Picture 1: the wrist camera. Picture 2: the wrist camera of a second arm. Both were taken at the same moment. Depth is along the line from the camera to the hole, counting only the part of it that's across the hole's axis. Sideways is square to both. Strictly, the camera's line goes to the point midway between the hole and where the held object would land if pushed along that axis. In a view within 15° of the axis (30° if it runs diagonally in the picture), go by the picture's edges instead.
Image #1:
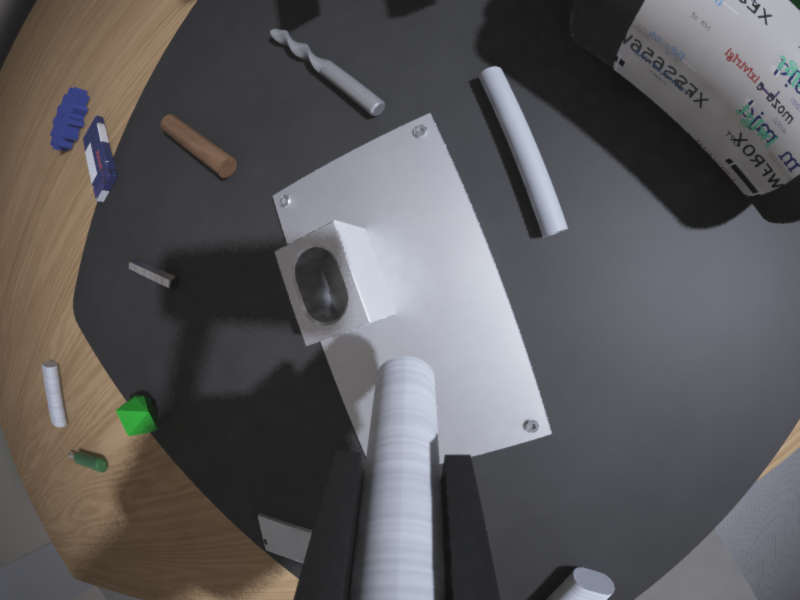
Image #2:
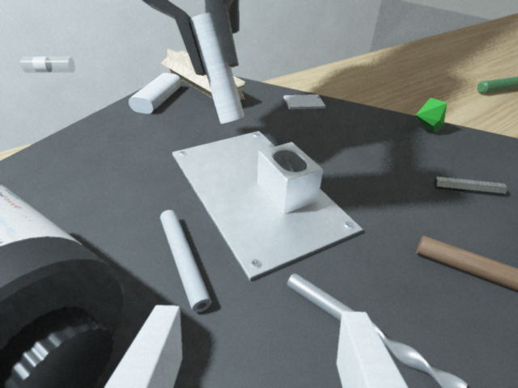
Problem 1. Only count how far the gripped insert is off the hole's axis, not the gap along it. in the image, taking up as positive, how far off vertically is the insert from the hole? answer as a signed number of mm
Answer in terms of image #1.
-34.0 mm

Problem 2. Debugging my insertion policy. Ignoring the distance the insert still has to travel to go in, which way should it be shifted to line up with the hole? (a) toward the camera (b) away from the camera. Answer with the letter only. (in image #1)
b

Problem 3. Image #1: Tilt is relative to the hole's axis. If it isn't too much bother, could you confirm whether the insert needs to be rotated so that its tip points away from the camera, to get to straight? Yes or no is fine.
No

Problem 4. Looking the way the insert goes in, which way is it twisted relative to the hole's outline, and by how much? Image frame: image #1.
Clockwise, 26°

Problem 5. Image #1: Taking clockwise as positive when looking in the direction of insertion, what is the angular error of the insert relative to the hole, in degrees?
26°

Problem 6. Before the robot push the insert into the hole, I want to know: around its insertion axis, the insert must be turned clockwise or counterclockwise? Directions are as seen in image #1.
Counterclockwise

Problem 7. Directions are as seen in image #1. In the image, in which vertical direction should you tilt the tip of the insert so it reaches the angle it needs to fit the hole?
Down
